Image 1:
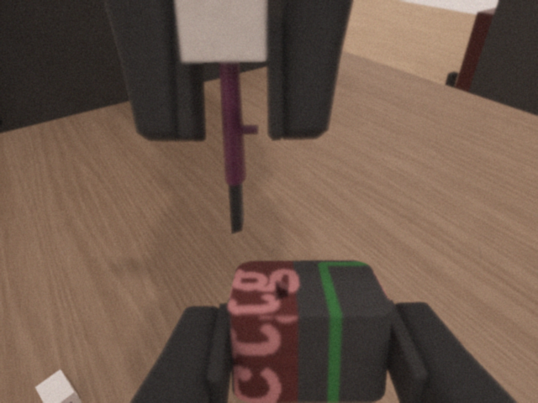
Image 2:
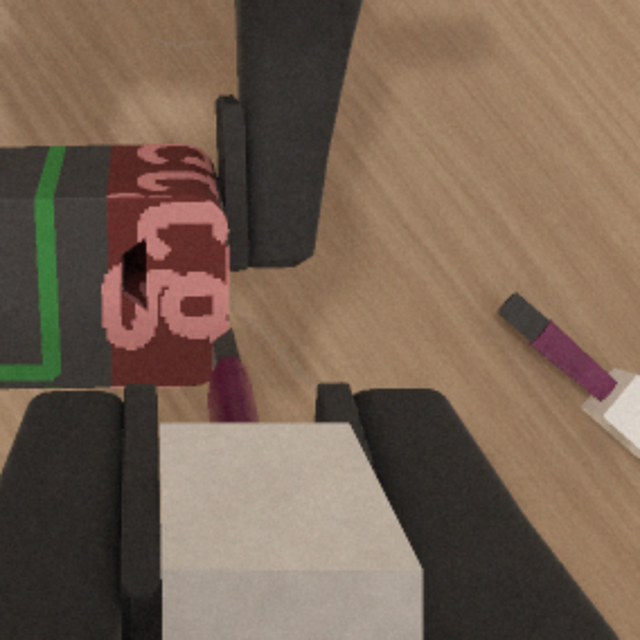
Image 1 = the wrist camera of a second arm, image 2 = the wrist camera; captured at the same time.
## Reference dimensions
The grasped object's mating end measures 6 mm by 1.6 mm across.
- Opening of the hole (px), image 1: [281, 289]
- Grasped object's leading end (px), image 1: [238, 225]
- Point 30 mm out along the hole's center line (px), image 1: [280, 105]
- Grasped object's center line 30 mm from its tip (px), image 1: [227, 29]
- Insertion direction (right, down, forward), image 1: [0.02, 0.96, 0.27]
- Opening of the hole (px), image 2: [134, 275]
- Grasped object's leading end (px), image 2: [222, 362]
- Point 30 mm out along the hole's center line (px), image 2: [131, 482]
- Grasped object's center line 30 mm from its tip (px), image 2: [261, 553]
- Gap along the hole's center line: 10.5 mm
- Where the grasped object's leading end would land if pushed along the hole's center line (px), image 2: [213, 303]
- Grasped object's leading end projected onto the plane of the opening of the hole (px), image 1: [240, 281]
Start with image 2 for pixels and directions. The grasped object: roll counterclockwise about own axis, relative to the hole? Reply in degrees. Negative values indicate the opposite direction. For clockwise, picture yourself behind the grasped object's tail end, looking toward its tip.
-0.3
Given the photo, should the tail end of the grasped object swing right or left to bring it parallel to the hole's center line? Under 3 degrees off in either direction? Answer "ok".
ok
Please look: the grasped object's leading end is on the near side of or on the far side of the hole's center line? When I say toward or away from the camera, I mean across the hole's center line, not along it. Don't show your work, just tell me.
Far side
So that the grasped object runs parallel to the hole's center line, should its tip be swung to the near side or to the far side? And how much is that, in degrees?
Near side, 11.2 degrees
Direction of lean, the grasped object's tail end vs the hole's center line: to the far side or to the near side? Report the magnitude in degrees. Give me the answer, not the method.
Near side, 11.2 degrees
